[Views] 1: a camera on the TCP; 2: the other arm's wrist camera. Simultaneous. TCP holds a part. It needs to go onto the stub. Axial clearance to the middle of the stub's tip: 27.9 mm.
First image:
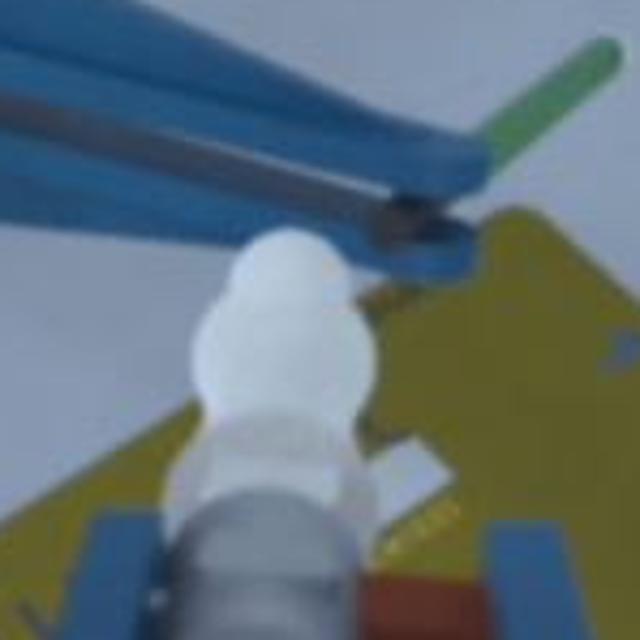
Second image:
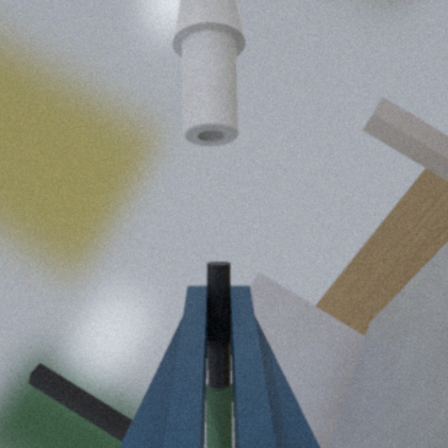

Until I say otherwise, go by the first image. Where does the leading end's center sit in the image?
(290, 287)

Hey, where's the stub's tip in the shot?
(385, 229)

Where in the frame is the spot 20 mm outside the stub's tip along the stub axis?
(321, 279)

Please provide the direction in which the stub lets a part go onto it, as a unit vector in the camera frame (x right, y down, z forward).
[0.40, -0.38, 0.83]

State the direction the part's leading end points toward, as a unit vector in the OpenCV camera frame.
[0.06, -0.43, 0.90]

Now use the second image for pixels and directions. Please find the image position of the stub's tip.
(218, 263)

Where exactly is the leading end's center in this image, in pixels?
(211, 136)

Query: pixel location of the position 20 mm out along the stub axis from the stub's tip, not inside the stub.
(217, 173)

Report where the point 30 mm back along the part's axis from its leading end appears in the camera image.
(208, 7)

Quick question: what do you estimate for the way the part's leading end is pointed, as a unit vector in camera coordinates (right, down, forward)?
[0.02, 0.99, -0.12]

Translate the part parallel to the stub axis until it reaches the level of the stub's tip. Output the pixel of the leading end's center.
(212, 263)

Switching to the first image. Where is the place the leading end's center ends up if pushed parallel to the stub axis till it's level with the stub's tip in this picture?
(382, 216)

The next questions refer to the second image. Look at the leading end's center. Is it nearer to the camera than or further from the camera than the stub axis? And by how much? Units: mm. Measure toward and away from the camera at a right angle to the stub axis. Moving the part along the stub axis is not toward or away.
Nearer, 0.5 mm

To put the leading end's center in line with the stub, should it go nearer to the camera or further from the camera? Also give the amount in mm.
Further, 0.5 mm

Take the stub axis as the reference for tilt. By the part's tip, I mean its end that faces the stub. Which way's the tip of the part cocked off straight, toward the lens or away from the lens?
Toward

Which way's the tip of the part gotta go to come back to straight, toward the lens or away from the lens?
Away

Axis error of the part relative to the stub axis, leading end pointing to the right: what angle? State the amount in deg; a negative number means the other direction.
0.9

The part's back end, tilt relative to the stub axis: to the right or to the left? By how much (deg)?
Left, 0.9°

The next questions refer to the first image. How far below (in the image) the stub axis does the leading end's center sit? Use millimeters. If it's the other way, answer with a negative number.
-1.5

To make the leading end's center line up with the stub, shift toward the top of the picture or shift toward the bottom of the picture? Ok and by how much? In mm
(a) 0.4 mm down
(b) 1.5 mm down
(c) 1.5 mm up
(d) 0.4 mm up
b
